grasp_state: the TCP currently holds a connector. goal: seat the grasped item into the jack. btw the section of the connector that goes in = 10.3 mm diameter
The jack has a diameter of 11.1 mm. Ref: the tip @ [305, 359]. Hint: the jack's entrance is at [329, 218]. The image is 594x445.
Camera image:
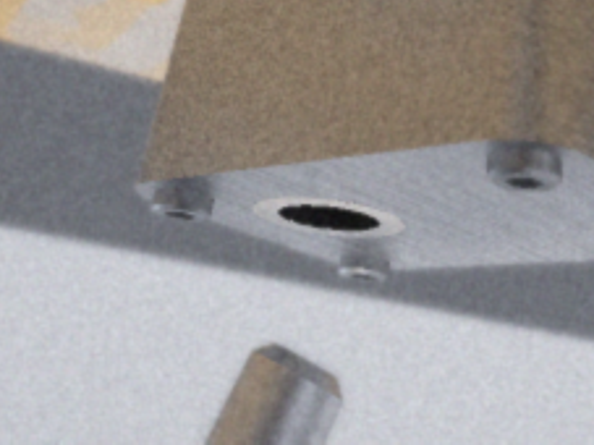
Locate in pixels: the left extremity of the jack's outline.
[277, 211]
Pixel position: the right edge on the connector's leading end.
[337, 377]
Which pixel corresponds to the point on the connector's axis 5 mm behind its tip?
[279, 414]
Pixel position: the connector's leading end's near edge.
[305, 357]
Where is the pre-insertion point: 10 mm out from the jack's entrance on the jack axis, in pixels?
[313, 322]
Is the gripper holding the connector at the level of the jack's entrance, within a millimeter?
No
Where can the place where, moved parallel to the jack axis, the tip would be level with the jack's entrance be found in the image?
[327, 216]
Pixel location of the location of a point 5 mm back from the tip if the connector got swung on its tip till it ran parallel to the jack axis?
[295, 419]
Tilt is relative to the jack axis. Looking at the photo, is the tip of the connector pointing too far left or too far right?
It's pointing too far right.
